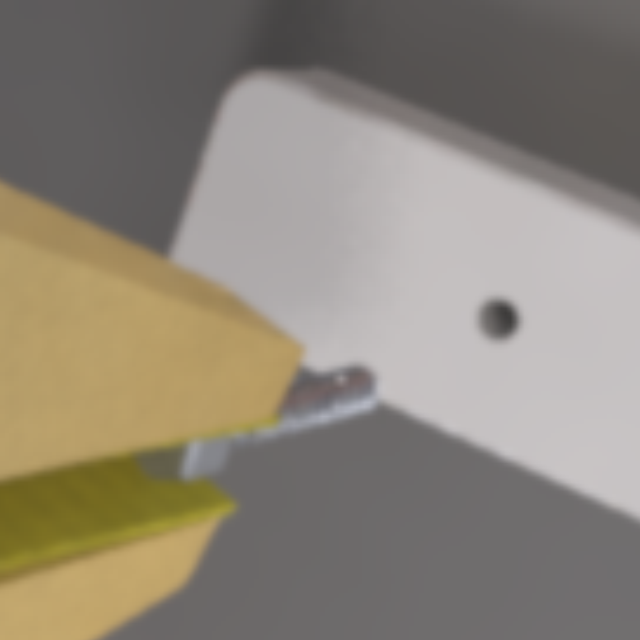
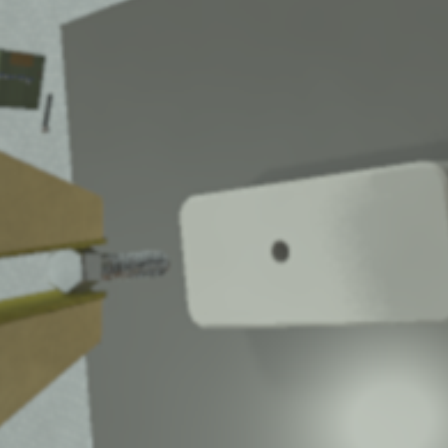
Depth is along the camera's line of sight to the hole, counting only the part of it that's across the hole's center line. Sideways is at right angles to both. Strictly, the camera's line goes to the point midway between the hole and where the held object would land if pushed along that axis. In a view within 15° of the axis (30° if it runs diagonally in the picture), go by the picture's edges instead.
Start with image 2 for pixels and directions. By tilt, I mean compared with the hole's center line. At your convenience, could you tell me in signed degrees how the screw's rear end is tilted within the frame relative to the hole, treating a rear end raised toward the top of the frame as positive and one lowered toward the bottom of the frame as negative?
+2°
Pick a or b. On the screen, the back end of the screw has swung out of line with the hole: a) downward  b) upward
b
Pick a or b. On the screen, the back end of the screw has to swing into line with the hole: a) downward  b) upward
a
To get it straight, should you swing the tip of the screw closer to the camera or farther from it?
closer
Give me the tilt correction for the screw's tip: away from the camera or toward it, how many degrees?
Toward the camera, 14°
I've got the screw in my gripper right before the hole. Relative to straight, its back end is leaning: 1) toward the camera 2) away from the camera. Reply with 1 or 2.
1
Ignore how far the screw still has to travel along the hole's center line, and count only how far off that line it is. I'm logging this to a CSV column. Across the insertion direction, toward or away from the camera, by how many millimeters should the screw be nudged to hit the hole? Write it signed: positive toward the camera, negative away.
-2
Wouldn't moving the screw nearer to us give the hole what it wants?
No
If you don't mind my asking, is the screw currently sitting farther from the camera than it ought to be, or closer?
closer
